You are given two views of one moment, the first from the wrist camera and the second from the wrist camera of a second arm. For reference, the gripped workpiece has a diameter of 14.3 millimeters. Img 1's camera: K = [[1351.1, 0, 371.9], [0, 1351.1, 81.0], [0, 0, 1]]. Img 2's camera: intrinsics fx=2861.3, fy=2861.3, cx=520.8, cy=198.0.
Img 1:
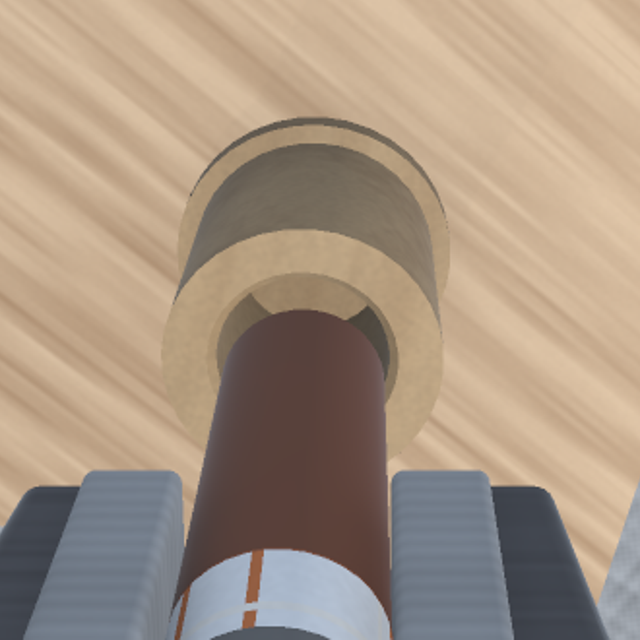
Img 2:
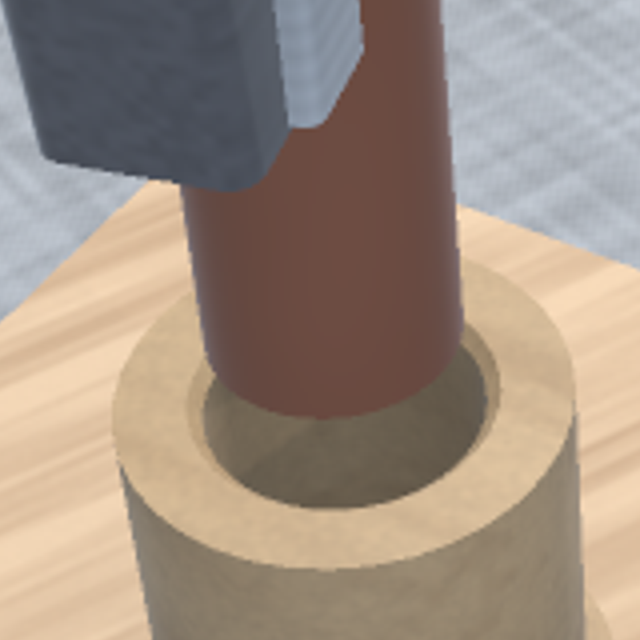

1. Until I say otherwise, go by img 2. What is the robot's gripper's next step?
It's lined up and straight, so push it straight in.
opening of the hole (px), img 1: [302, 361]
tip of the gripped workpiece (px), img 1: [303, 382]
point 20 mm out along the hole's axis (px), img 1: [289, 481]
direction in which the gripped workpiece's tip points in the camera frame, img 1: [-0.01, -0.26, 0.97]
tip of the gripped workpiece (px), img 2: [334, 332]
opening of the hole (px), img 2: [343, 394]
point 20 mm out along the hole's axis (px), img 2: [312, 116]
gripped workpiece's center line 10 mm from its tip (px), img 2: [318, 193]
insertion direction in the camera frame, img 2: [0.04, 0.76, 0.65]
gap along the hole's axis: 4.5 mm
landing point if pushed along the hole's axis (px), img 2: [340, 390]
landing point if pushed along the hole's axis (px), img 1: [305, 358]
